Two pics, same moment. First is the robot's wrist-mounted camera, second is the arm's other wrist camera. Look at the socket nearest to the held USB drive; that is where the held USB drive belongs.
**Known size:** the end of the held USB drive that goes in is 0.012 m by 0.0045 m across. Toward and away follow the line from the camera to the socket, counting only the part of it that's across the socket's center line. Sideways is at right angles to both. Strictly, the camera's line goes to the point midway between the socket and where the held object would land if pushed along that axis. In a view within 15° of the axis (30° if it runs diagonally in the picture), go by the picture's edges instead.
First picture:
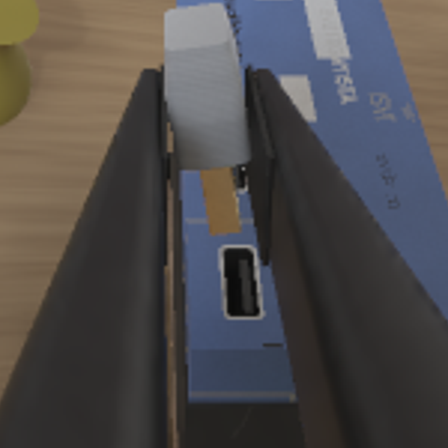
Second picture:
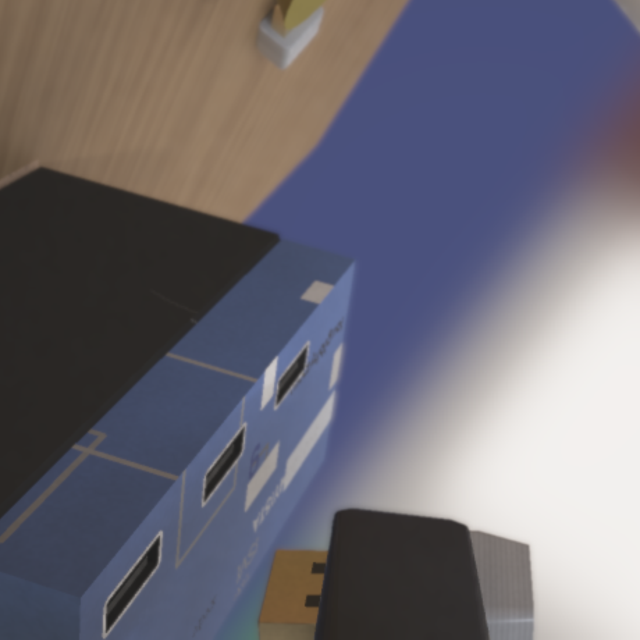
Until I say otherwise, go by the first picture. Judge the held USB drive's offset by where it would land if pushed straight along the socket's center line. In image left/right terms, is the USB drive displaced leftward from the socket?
Yes

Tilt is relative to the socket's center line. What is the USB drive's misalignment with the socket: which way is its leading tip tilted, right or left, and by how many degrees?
Right, 11 degrees

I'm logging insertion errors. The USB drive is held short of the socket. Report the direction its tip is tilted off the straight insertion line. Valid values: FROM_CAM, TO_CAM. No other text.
TO_CAM

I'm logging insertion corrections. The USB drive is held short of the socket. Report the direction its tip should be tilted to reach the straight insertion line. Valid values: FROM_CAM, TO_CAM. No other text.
FROM_CAM
